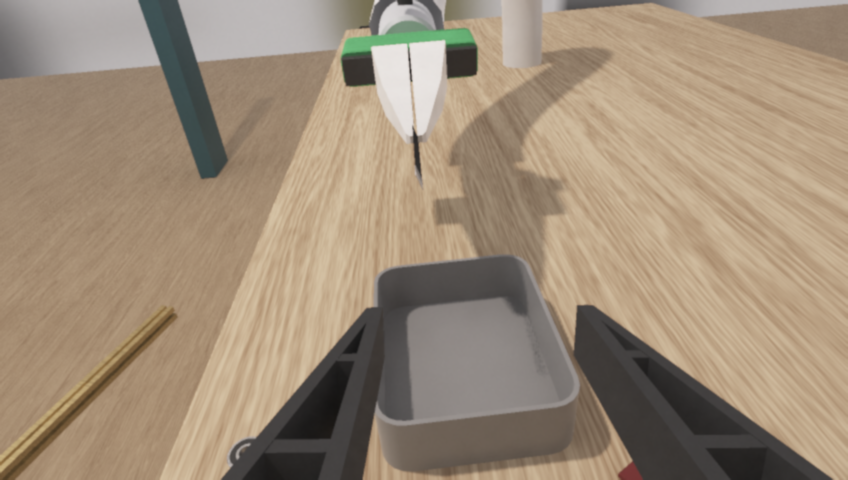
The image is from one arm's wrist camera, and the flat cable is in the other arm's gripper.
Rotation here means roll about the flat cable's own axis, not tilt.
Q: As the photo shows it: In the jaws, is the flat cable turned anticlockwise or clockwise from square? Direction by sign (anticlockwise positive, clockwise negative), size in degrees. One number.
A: 18.7
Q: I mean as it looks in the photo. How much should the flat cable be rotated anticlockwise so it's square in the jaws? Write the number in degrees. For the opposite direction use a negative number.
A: -18.7
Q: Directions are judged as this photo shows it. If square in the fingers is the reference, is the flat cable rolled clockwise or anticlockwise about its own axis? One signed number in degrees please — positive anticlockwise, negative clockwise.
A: 18.7
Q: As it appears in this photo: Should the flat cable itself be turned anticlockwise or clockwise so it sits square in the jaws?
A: clockwise
